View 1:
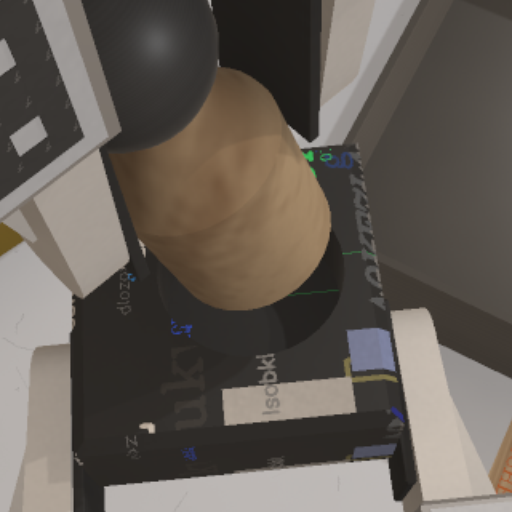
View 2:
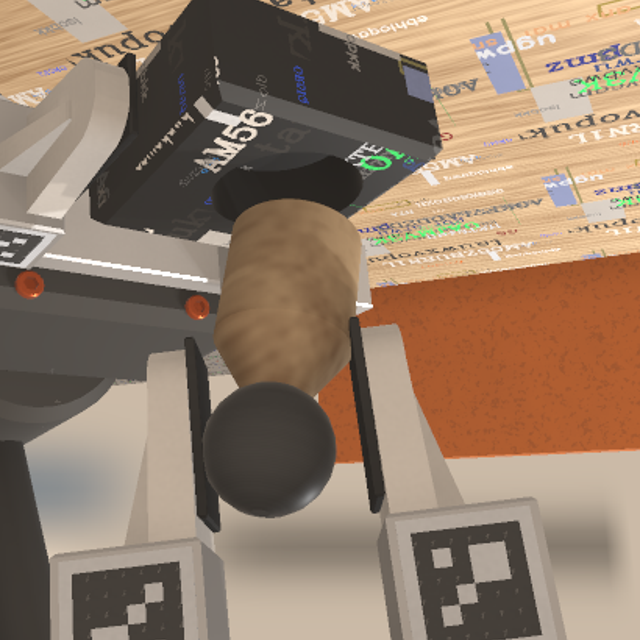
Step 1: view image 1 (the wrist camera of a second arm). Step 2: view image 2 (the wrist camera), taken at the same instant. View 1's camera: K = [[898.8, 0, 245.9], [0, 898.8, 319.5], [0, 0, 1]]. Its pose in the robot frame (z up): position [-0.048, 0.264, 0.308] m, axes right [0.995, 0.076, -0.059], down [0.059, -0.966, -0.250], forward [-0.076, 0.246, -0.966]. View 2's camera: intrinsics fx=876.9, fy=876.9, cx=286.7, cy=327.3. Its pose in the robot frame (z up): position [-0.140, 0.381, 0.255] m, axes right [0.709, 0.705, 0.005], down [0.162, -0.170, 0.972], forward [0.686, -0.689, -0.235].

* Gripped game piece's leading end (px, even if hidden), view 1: (251, 235)
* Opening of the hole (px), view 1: (250, 268)
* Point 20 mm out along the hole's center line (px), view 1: (241, 177)
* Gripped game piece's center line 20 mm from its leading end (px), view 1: (178, 135)
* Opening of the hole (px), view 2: (287, 192)
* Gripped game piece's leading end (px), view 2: (296, 238)
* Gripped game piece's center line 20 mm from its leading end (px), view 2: (280, 360)
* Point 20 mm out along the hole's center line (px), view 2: (303, 321)
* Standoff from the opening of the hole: 7 mm
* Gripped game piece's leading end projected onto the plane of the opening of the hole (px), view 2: (291, 192)
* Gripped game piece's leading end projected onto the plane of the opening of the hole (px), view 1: (253, 266)

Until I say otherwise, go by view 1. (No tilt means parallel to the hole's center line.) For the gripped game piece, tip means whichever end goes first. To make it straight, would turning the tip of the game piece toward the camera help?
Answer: No

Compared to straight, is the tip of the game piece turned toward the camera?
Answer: Yes

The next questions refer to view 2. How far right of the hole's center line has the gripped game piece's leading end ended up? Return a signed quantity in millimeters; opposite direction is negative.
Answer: 1
